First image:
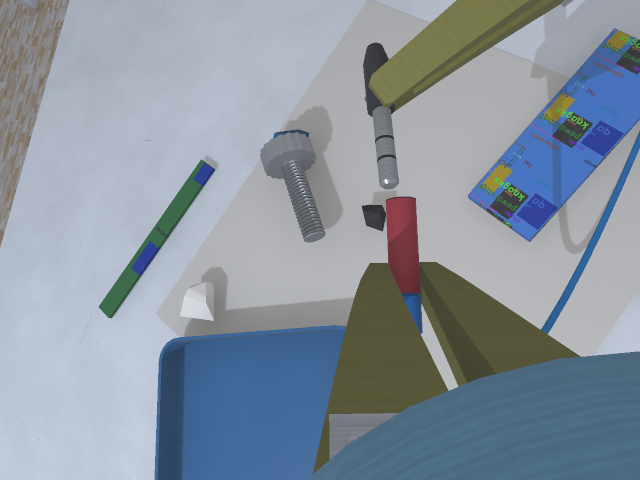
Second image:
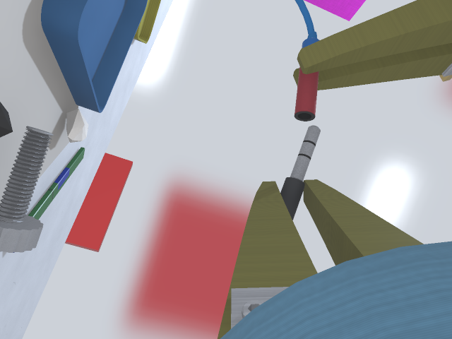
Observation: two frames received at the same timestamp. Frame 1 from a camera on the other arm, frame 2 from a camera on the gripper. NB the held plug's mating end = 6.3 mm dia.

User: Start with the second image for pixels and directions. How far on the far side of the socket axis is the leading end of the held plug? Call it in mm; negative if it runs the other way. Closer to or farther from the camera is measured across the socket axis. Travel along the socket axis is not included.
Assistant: 5.2

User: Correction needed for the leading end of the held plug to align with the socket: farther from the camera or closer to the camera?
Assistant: closer

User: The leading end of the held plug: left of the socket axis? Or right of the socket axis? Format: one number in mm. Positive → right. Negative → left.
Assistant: 5.5

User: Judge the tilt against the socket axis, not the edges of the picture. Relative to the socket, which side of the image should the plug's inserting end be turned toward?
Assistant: Left

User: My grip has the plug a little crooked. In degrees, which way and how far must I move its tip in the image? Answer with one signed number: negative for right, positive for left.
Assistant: 13°
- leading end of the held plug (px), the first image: (389, 186)
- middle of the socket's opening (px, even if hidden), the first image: (400, 200)
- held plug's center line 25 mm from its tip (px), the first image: (382, 121)
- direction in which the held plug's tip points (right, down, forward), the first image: [0.04, 0.93, -0.37]
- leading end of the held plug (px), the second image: (315, 127)
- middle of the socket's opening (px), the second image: (304, 116)
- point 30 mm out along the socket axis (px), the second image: (299, 173)
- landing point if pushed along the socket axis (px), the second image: (315, 122)
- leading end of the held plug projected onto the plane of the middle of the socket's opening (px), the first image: (389, 195)

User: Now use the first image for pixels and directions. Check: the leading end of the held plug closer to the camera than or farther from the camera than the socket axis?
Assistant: closer

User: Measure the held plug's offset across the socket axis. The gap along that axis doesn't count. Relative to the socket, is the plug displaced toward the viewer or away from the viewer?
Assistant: Toward the viewer
